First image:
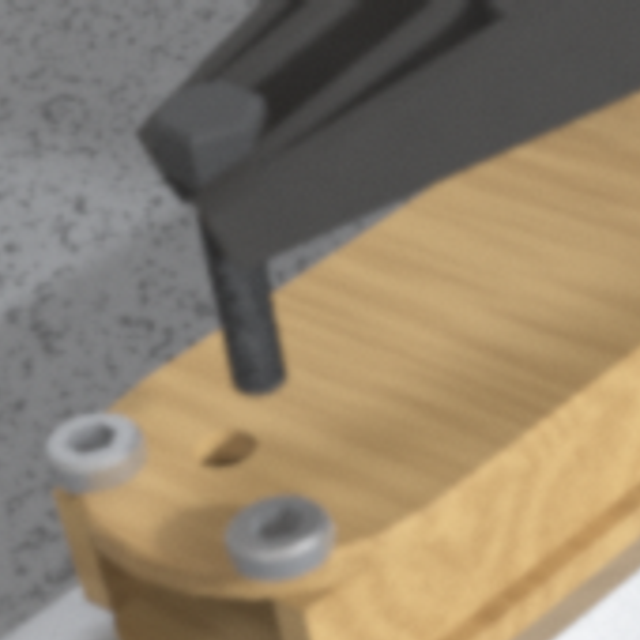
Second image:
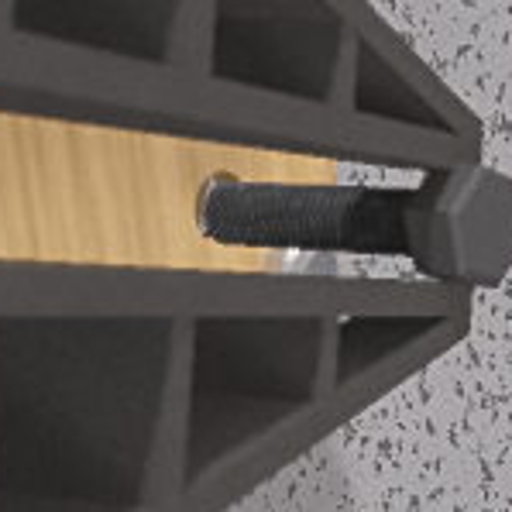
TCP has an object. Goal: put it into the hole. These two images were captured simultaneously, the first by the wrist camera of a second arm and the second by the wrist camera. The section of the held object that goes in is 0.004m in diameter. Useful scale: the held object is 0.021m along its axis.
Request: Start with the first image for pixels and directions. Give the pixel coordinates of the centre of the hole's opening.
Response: (224, 448)

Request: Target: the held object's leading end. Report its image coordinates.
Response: (259, 380)

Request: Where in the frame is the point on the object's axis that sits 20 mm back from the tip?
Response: (207, 116)

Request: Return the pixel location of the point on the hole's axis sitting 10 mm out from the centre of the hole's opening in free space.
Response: (194, 321)

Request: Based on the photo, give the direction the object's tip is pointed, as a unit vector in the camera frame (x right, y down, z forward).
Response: [0.10, 0.66, 0.74]

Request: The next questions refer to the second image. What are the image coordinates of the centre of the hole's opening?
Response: (220, 206)

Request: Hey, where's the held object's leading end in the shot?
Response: (224, 213)

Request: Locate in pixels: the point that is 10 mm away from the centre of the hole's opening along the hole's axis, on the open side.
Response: (338, 225)

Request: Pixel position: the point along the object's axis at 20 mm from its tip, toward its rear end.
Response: (484, 226)

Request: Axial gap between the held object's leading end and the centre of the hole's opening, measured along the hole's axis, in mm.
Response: 3.9 mm

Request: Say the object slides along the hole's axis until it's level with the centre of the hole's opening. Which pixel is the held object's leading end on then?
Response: (179, 205)

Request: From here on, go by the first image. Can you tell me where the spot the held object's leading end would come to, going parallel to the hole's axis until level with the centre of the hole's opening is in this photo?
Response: (270, 428)

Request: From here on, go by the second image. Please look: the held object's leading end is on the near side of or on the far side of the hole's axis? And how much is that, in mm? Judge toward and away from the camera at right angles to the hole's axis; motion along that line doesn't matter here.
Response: Near side, 3.5 mm

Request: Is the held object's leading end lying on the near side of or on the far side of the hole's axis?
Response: Near side

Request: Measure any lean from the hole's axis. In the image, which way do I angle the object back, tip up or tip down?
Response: Tip up

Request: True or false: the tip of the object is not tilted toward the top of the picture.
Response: True

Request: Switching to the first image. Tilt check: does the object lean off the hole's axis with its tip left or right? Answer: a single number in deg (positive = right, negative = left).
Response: -1

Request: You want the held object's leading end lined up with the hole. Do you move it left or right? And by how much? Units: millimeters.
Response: Left, 3.3 mm

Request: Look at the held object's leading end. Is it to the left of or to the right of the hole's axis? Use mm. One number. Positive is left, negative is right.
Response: -3.3
